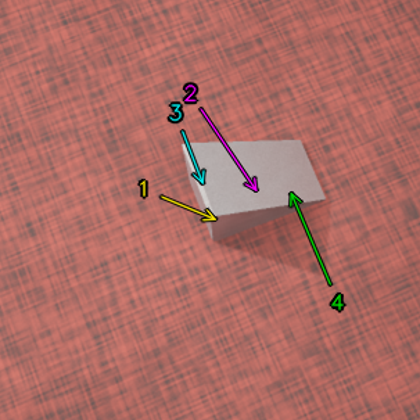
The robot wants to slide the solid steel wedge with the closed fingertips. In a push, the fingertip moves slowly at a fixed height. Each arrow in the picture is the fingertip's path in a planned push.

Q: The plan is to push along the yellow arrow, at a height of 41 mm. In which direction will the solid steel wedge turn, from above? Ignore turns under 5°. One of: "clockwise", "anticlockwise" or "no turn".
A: anticlockwise
